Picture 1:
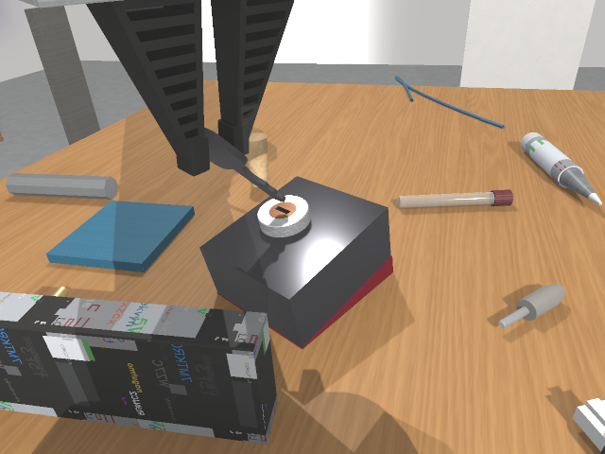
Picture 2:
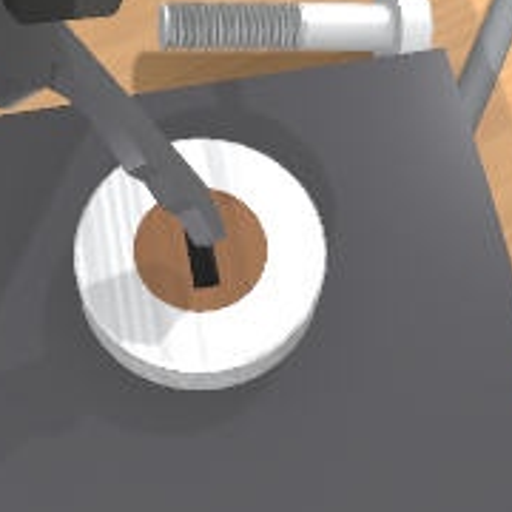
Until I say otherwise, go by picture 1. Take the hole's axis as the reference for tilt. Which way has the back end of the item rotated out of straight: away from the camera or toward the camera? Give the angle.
Toward the camera, 2.2°
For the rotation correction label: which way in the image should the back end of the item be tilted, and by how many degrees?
Right, 34.8°
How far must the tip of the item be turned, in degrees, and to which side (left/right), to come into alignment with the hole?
34.8 degrees, left
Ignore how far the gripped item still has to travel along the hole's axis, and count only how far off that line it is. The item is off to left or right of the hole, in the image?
Right
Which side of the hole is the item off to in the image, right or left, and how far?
Right, 1.7 mm
